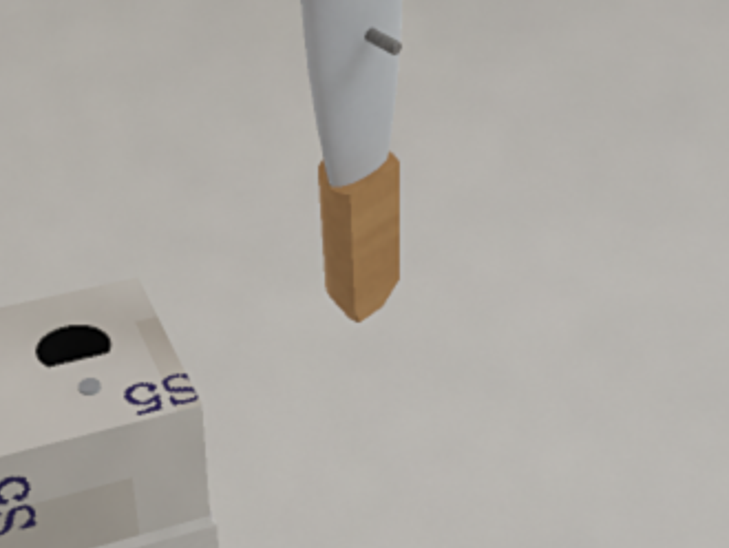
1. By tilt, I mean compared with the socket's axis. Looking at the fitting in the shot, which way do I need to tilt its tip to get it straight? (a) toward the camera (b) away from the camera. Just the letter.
a
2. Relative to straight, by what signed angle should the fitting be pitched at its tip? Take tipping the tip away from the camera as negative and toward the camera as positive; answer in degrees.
+7°
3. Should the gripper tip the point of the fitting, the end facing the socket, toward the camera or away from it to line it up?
Toward the camera
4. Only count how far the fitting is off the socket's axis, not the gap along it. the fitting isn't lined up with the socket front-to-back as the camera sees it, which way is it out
forward, toward the camera
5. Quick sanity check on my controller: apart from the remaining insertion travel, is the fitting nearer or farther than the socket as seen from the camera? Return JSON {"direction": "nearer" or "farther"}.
{"direction": "nearer"}
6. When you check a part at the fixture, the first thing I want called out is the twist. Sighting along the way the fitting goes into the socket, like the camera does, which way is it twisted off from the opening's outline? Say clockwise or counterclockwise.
counterclockwise
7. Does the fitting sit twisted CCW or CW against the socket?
It sits twisted 19° CCW.
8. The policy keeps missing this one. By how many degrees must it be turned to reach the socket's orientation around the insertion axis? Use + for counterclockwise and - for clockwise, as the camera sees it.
-19°
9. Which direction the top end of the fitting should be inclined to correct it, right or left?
It should be inclined to the right.
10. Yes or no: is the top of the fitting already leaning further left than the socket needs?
yes
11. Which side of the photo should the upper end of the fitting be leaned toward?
The right.
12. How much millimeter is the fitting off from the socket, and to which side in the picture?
26.7 mm to the right
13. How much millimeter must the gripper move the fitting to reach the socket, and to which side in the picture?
26.7 mm to the left
